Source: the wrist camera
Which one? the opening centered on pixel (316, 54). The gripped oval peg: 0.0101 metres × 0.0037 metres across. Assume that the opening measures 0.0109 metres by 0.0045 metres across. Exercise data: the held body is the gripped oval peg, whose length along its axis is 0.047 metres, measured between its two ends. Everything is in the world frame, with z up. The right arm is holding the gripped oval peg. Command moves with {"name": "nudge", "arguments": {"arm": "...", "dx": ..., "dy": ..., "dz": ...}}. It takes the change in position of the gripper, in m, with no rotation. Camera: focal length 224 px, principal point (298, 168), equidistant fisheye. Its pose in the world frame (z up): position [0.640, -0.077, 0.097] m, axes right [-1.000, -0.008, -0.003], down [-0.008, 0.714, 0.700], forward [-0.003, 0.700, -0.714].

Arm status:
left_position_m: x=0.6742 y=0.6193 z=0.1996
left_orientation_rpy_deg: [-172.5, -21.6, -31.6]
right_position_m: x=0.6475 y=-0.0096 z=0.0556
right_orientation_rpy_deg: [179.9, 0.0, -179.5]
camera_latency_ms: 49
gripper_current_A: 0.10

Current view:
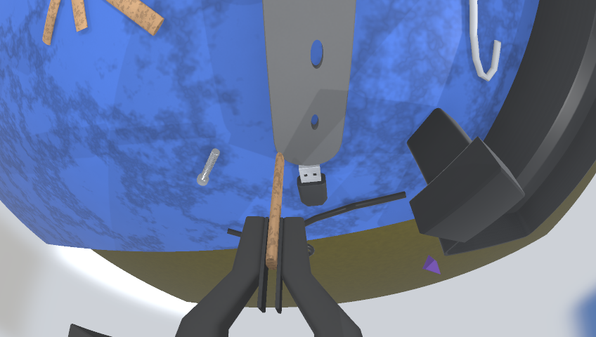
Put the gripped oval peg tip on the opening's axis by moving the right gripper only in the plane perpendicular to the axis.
{"name": "nudge", "arguments": {"arm": "right", "dx": -0.0140, "dy": -0.0446, "dz": 0.0000}}
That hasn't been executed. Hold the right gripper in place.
{"name": "nudge", "arguments": {"arm": "right", "dx": 0.0000, "dy": 0.0000, "dz": 0.0000}}
